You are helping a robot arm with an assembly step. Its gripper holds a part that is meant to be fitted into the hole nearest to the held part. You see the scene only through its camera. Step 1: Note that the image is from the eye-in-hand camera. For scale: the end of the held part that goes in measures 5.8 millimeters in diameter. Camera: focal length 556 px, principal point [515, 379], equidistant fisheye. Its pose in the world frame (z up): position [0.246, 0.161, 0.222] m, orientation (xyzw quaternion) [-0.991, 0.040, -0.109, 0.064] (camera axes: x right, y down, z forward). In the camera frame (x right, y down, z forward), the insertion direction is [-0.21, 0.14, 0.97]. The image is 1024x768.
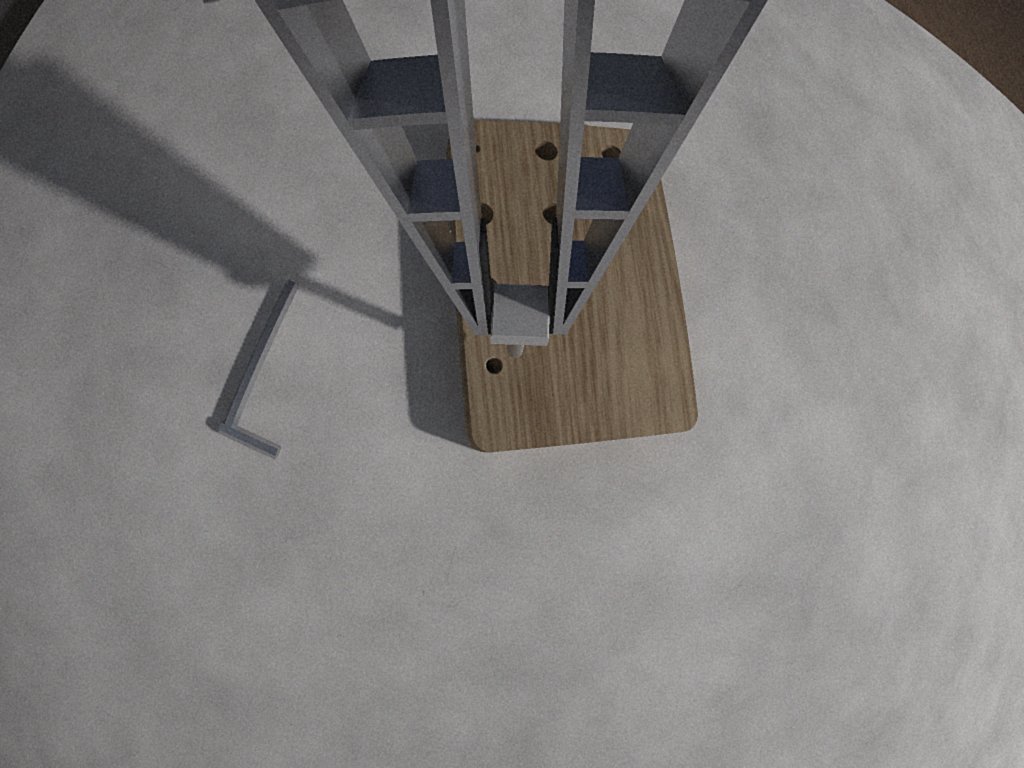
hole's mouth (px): [493, 365]
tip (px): [514, 350]
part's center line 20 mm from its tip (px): [517, 332]
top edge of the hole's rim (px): [493, 357]
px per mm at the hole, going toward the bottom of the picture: 2.6
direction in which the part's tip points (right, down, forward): [-0.04, 0.23, 0.97]
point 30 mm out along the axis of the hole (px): [509, 350]
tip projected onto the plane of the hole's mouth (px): [507, 356]
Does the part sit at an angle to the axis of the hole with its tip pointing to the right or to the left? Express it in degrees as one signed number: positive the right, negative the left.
10
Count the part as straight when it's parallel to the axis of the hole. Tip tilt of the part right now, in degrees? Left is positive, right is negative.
-10°
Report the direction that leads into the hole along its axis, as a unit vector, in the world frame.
[0.00, 0.00, -1.00]
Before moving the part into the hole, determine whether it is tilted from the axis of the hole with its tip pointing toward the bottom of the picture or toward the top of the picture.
down
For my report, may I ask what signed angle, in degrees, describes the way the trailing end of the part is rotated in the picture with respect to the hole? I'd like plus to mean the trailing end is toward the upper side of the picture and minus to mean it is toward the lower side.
+5°
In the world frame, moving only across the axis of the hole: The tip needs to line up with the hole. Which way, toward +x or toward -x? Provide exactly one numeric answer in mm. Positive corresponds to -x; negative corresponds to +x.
5.7
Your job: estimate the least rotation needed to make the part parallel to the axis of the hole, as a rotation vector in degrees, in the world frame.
[6, 9, 0]
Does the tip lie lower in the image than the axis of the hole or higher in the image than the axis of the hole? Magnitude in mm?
3.8 mm higher
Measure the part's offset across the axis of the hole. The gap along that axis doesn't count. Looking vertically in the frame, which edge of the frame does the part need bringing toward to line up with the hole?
The bottom edge
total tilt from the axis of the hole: 11°
